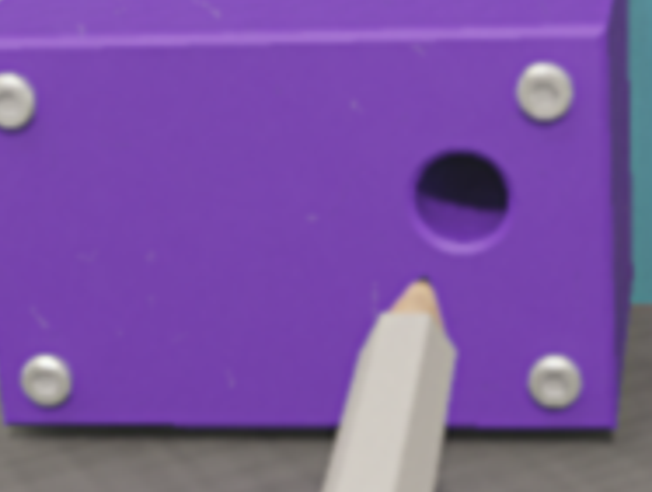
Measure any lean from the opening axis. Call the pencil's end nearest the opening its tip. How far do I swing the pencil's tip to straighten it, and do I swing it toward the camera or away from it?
3.7°, toward the camera
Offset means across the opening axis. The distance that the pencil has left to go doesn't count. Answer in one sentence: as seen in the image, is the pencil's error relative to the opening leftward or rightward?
Its error is leftward.
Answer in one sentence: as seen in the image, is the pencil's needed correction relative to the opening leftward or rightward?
Its needed correction is rightward.
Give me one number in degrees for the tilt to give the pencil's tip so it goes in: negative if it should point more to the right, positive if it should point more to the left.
-2.3°
